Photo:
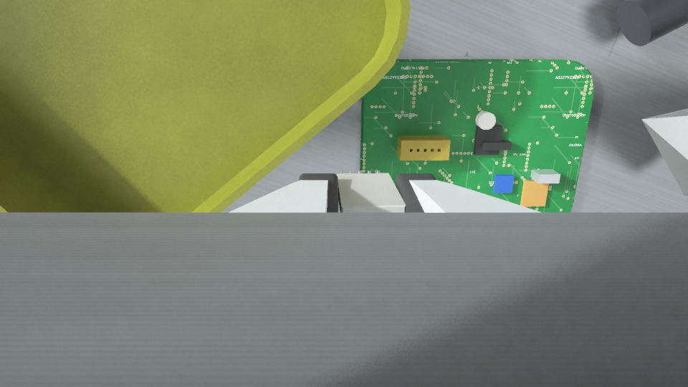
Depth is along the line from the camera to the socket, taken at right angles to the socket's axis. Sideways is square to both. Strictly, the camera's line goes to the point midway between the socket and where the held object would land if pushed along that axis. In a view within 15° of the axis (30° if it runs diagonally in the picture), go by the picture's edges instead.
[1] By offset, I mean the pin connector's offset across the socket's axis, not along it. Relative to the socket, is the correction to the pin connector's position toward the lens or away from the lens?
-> Away from the lens
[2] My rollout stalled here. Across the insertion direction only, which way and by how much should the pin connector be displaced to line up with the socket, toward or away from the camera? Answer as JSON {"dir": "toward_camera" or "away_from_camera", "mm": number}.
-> {"dir": "away_from_camera", "mm": 17}
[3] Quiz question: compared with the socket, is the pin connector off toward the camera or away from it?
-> Toward it
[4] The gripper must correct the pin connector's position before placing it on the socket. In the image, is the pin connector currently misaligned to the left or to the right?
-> To the left
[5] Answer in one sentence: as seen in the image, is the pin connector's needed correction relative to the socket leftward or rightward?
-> Its needed correction is rightward.
